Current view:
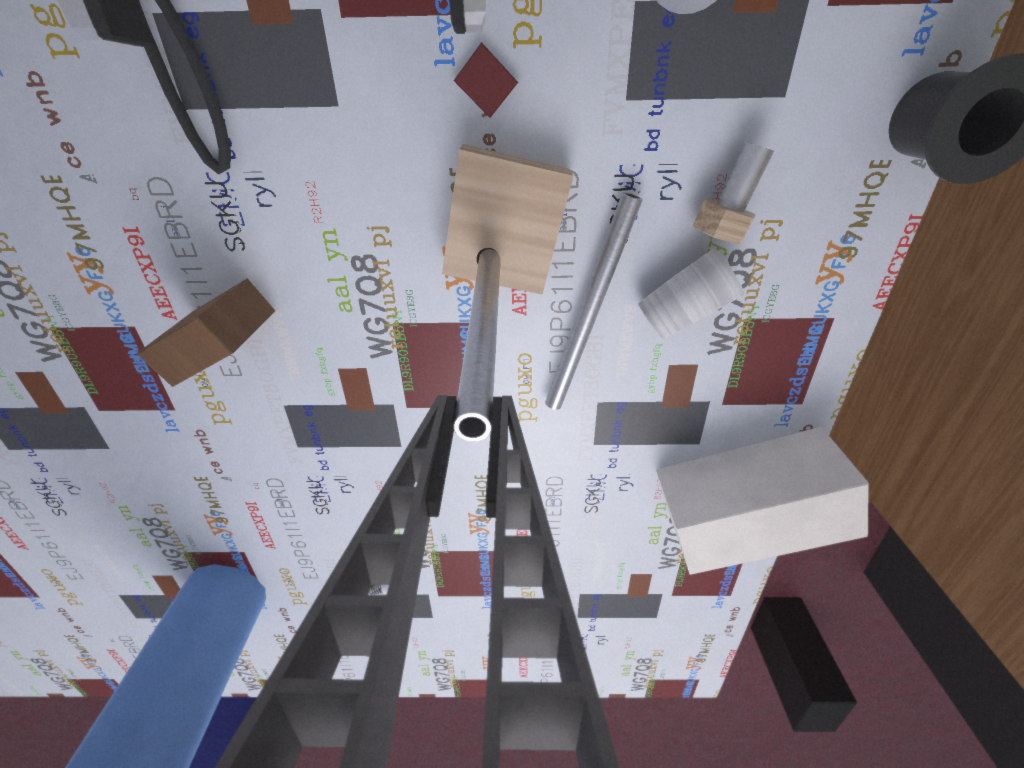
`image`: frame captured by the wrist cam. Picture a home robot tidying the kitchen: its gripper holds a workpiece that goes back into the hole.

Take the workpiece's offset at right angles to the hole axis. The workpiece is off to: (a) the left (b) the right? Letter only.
b

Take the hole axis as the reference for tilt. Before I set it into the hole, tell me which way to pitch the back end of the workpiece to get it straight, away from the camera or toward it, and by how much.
Toward the camera by 2°

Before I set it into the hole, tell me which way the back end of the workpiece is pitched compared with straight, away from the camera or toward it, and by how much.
Away from the camera by 2°

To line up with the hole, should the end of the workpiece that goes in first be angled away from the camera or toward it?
away
